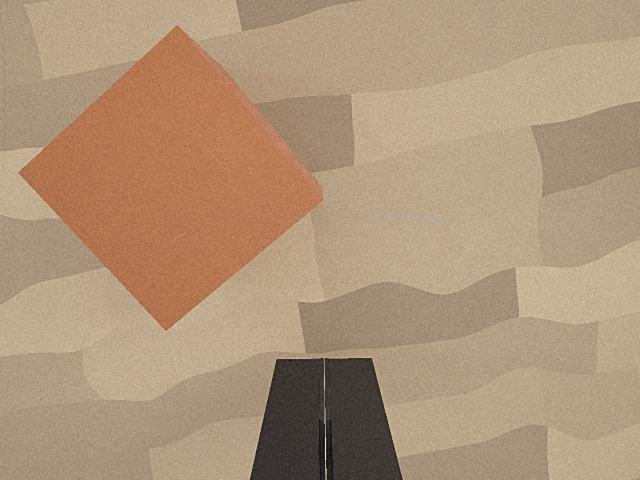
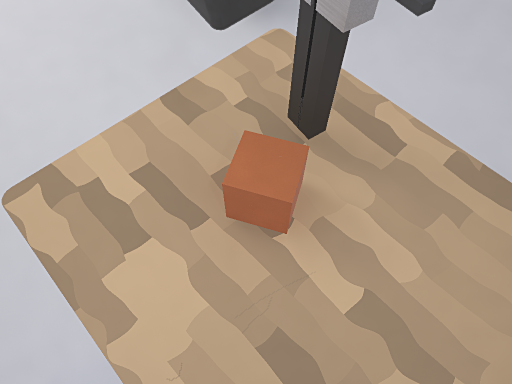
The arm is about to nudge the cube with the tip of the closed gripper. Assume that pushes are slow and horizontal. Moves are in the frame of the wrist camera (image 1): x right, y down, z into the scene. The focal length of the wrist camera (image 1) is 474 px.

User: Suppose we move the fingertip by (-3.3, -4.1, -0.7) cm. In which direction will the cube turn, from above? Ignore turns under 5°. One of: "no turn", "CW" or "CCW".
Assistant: CW

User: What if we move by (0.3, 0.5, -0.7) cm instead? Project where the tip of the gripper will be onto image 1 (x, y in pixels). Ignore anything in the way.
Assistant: (336, 410)

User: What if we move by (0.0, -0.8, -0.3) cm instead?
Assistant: (324, 356)
